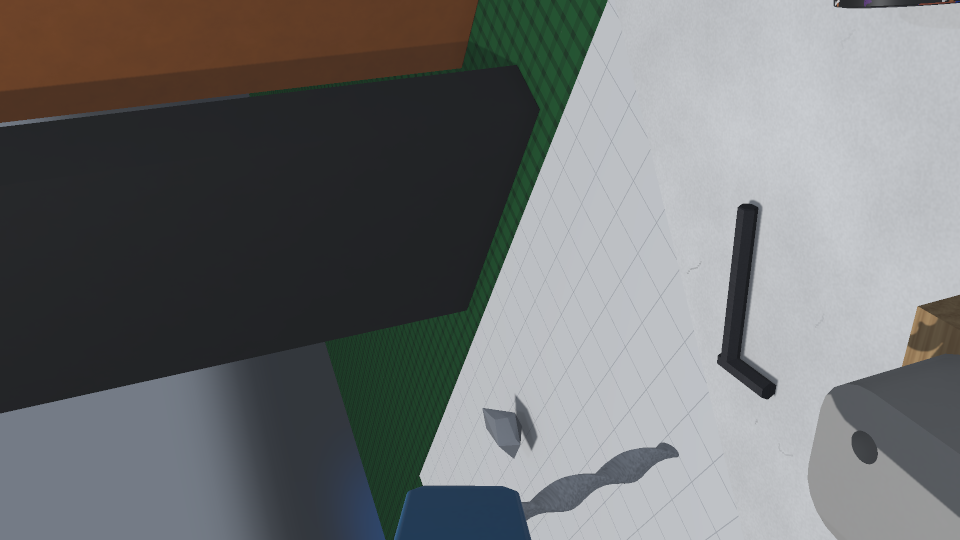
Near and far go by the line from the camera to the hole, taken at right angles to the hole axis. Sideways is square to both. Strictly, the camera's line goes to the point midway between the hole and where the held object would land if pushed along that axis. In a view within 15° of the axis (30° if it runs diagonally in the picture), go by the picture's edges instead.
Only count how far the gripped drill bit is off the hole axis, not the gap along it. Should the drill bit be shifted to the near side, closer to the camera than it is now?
Yes
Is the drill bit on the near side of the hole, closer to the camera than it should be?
No
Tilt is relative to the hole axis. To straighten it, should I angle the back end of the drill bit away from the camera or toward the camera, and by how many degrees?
Away from the camera, 5 degrees
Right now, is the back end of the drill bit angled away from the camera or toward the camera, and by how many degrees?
Toward the camera, 5 degrees
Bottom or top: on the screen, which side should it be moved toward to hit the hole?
bottom
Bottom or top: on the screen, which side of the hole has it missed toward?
top
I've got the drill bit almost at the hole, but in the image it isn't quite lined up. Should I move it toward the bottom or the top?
bottom
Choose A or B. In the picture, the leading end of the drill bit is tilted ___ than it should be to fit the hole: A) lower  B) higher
B
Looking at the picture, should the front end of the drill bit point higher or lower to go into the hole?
lower
